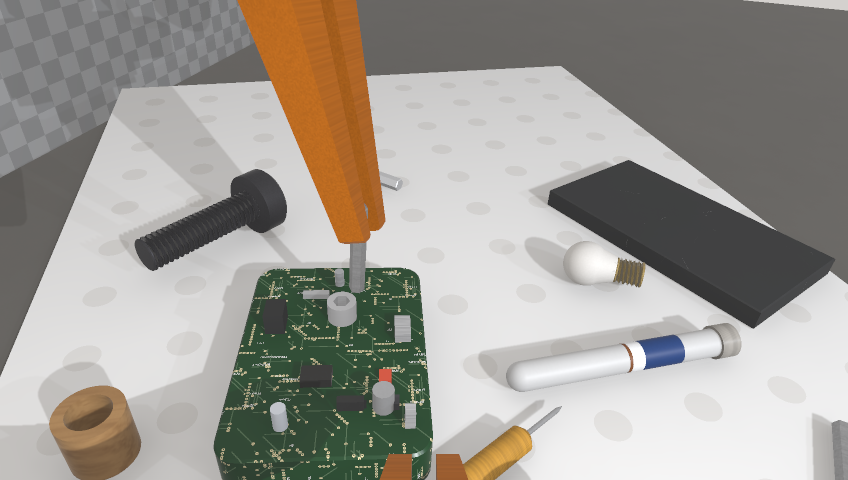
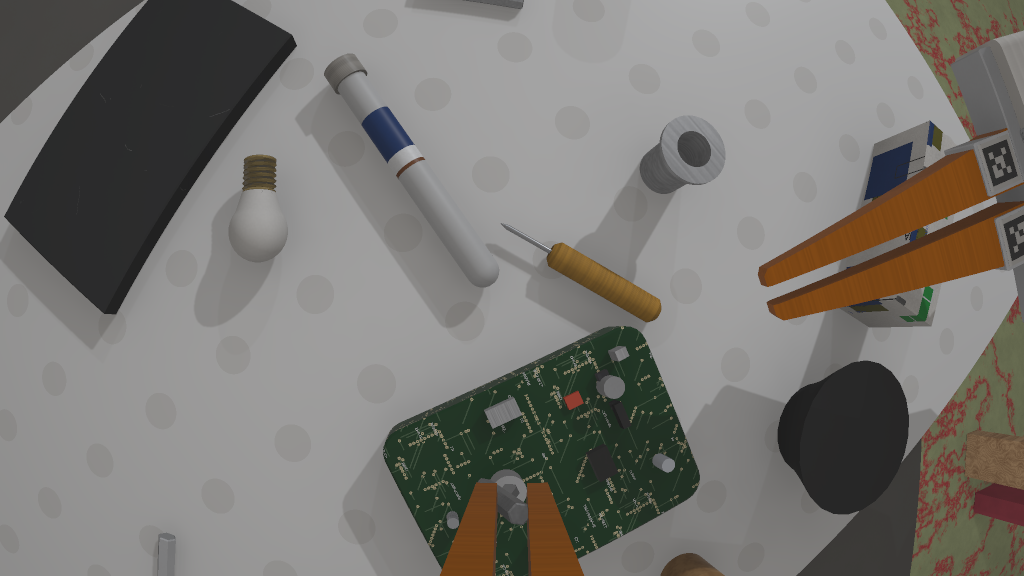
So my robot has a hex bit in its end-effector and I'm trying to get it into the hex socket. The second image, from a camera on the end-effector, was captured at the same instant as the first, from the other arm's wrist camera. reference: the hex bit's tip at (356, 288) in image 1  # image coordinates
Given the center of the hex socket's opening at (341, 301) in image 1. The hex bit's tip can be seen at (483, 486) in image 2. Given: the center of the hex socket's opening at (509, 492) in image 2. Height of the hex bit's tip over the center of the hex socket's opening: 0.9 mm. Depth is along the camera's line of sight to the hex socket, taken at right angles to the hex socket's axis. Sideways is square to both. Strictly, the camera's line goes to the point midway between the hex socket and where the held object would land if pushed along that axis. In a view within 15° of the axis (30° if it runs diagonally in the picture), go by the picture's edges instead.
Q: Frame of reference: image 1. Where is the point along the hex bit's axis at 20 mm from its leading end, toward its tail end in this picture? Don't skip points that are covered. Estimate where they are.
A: (358, 251)
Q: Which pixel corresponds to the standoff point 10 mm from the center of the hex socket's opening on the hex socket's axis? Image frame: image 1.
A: (340, 280)
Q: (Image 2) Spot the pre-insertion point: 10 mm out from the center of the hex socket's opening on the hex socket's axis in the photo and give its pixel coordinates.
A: (514, 502)
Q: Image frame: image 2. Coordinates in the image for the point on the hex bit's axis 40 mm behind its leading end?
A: (518, 513)
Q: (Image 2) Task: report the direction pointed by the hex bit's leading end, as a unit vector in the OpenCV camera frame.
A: [-0.25, 0.18, 0.95]
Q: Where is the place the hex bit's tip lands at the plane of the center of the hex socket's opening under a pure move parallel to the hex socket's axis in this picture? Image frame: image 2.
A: (483, 485)
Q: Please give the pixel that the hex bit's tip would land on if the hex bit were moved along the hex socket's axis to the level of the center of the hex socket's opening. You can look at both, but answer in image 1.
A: (356, 290)
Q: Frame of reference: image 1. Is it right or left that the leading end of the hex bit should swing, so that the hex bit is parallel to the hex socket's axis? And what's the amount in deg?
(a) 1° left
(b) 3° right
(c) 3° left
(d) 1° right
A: b
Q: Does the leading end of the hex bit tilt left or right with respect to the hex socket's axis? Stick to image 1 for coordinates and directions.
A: left
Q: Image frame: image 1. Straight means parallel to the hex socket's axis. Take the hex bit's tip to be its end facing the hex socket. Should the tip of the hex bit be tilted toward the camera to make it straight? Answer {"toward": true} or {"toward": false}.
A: {"toward": true}
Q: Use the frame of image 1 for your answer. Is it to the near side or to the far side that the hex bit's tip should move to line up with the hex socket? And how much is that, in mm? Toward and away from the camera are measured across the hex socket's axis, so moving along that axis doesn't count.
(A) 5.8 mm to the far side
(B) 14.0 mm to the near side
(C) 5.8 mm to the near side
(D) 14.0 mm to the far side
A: C
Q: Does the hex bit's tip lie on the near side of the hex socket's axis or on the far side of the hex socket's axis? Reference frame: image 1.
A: far side
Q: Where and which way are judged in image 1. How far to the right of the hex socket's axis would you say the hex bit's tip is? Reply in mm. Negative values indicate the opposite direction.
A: +5.9
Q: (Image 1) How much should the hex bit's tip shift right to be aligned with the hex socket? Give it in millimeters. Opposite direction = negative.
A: -5.9
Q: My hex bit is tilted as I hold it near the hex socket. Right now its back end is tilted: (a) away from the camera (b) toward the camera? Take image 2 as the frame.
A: b
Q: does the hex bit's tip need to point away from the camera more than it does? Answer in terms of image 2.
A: no
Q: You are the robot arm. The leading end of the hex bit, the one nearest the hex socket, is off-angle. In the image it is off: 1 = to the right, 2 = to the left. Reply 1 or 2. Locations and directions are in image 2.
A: 2
